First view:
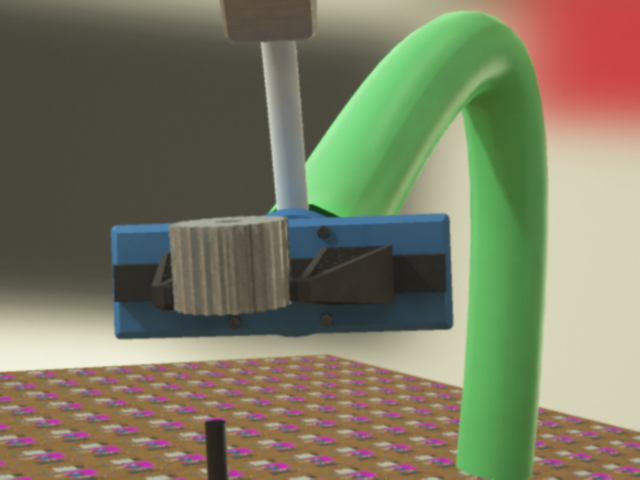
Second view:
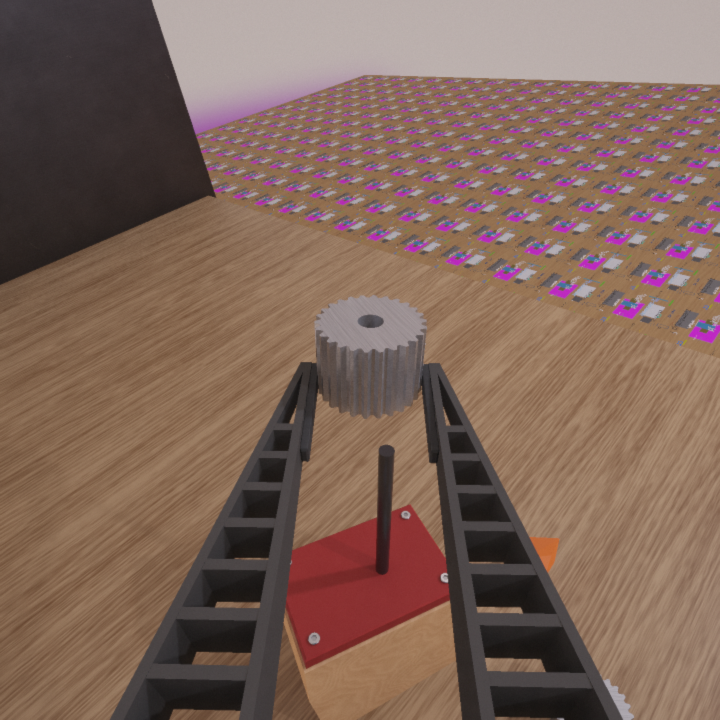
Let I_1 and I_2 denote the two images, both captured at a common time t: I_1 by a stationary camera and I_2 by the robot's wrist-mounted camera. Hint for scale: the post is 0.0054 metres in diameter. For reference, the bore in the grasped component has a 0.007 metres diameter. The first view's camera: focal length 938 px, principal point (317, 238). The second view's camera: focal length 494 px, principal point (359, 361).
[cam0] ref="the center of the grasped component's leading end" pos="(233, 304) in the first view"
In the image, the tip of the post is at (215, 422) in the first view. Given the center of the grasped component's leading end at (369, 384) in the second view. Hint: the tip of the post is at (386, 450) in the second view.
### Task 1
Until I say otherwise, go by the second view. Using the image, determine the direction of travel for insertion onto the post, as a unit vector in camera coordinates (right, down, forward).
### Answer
[0.01, 0.81, 0.59]

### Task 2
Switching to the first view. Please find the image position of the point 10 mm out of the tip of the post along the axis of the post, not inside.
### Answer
(213, 383)

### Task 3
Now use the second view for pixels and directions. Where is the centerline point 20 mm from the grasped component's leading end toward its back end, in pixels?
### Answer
(370, 324)

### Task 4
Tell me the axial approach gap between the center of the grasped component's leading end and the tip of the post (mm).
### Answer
29 mm

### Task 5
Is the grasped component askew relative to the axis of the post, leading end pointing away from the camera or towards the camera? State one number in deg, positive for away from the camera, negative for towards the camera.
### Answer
-1

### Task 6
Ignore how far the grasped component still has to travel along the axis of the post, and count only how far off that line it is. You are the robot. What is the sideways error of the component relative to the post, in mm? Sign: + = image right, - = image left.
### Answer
-6 mm

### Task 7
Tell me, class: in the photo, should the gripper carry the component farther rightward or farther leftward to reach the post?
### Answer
It should carry it farther rightward.

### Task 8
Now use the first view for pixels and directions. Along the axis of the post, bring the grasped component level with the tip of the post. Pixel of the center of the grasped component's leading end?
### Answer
(239, 419)

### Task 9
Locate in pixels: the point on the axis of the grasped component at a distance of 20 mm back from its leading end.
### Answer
(229, 225)

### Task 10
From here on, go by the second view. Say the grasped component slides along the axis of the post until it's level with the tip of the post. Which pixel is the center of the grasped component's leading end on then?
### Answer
(368, 455)

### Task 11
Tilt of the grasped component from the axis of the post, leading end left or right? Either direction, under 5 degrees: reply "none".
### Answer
none

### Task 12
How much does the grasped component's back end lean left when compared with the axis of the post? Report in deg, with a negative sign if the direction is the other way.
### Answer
-1

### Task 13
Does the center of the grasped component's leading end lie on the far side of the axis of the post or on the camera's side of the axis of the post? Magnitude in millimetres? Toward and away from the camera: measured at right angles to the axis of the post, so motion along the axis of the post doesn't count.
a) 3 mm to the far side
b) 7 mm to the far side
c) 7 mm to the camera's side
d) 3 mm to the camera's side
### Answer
d

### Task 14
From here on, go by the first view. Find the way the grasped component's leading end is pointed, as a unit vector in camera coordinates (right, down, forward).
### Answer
[0.05, 0.99, 0.10]

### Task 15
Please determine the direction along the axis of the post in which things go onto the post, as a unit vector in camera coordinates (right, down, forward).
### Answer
[0.04, 1.00, 0.08]

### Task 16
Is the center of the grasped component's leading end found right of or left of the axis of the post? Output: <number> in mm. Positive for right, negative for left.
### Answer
6

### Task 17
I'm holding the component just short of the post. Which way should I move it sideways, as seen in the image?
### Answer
Left.
